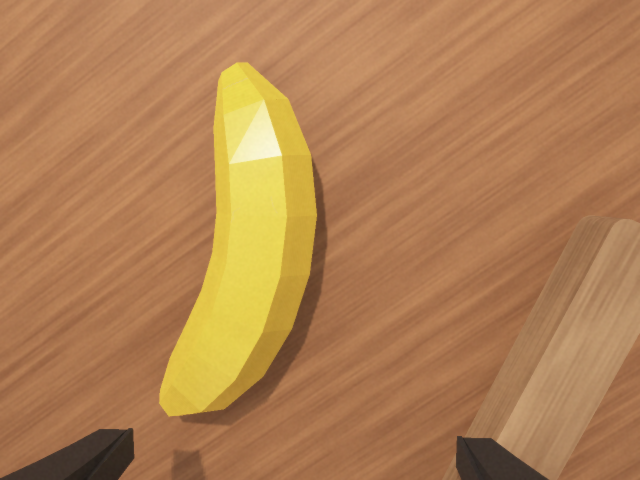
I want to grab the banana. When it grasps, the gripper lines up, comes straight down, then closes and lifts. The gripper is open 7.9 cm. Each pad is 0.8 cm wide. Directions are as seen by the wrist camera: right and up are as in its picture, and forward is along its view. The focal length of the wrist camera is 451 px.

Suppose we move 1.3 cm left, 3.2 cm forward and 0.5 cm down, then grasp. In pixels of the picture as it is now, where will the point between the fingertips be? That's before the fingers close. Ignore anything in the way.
[257, 415]

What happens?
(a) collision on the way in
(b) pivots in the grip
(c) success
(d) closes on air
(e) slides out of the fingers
e
